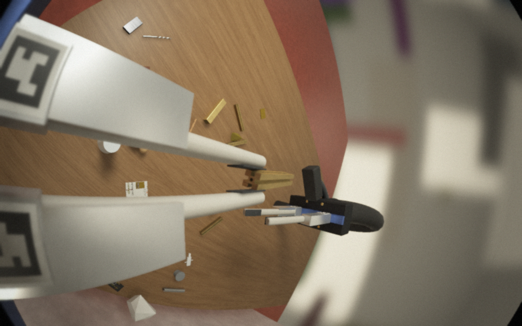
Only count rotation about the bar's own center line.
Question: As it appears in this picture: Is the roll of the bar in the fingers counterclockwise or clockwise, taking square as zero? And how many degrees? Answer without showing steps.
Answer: clockwise, 15.5°

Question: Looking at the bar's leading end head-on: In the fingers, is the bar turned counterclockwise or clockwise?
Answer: counterclockwise

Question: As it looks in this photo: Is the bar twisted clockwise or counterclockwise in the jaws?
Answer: clockwise

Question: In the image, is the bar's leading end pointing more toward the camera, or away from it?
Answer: away
